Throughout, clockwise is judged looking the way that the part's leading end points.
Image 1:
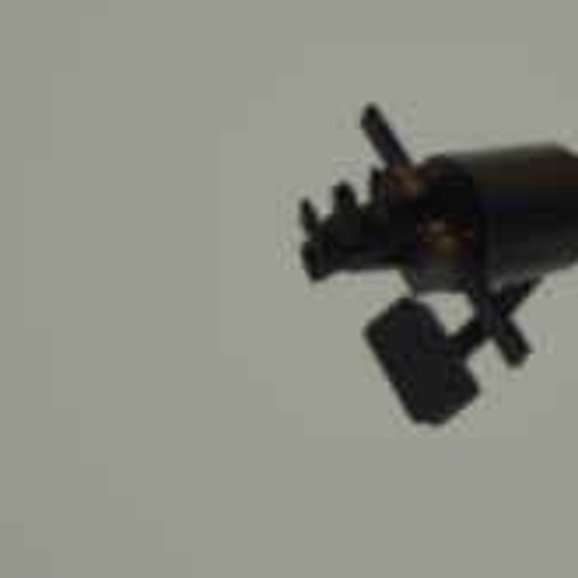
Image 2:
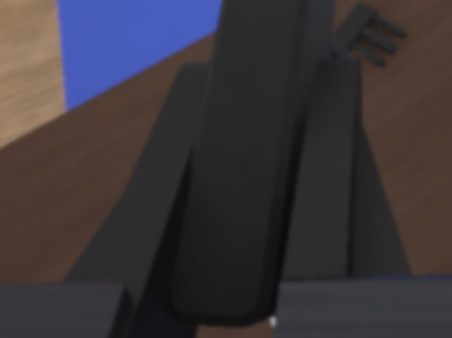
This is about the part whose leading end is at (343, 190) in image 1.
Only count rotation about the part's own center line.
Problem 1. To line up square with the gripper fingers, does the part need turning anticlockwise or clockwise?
anticlockwise
